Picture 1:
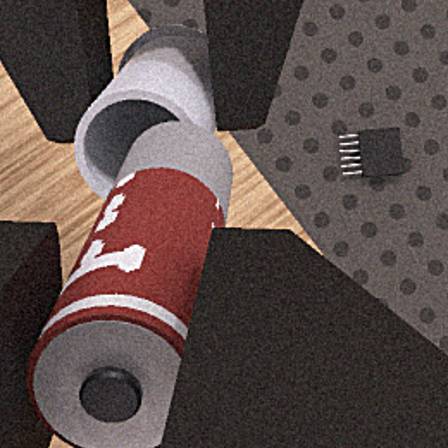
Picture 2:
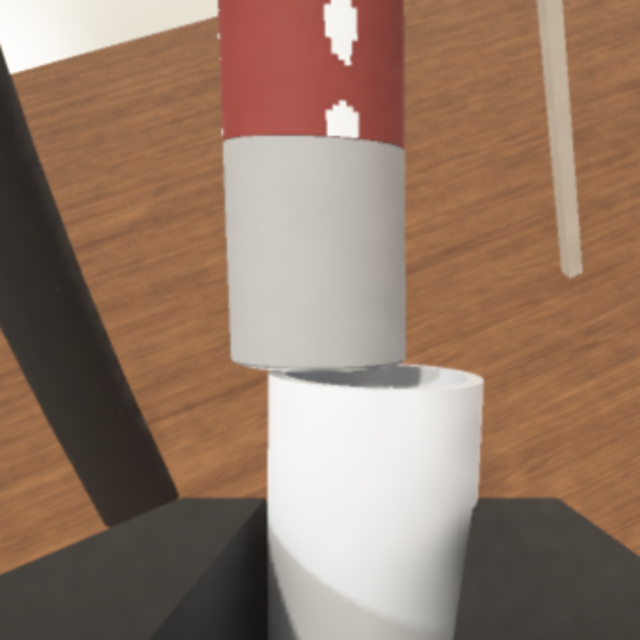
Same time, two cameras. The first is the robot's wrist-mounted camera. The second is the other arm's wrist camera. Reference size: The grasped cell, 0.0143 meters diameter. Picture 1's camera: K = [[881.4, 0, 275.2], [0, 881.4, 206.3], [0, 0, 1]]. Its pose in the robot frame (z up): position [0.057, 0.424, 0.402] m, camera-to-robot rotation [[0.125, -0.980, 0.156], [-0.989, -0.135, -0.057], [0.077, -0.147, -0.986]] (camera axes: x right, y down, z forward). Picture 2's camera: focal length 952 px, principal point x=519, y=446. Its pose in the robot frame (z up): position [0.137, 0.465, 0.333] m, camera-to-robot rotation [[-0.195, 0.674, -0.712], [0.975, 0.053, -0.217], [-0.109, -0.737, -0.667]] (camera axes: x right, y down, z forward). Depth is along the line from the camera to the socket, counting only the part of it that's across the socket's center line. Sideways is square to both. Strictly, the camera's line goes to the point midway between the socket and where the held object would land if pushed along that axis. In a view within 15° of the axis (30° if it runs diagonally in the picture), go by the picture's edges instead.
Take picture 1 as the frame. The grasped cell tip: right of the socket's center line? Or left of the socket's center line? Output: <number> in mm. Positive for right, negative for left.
6.0
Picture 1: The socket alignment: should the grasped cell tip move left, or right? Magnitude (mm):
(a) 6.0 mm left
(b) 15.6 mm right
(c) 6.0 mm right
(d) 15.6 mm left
a
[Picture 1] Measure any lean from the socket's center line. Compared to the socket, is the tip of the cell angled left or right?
Left.
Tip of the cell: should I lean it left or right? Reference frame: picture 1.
Right.
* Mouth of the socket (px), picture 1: x=138, y=152
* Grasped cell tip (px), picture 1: x=179, y=171
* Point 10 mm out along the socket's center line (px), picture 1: x=122, y=179
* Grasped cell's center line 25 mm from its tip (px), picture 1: x=154, y=254
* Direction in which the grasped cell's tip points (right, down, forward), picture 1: [0.01, -0.39, 0.92]
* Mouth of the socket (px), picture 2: x=377, y=374
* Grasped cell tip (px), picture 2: x=320, y=362
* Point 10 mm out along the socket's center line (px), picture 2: x=381, y=249
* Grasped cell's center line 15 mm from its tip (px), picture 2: x=316, y=178
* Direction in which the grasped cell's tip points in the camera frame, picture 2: [-0.02, 0.98, 0.19]
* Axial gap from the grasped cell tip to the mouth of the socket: 0.4 mm
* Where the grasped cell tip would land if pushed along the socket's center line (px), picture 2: x=319, y=367
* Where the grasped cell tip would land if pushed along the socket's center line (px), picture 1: x=180, y=170
